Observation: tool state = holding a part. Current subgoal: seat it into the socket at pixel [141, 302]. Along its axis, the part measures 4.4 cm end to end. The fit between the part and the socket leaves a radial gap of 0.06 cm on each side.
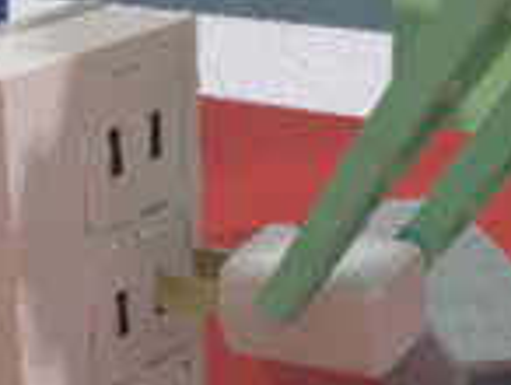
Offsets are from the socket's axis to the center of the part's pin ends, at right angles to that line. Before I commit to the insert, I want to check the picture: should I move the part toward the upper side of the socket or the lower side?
Move it toward the lower side in the picture.

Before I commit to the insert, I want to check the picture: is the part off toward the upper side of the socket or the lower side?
It's off toward the upper side in the picture.

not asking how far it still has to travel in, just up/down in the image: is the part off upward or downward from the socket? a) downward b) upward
b

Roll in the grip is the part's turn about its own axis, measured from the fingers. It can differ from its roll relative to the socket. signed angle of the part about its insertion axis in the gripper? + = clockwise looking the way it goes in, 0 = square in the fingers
-29.8°

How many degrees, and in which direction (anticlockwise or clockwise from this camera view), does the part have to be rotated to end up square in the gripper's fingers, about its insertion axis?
29.8°, clockwise

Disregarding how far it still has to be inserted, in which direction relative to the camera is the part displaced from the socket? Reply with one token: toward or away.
away
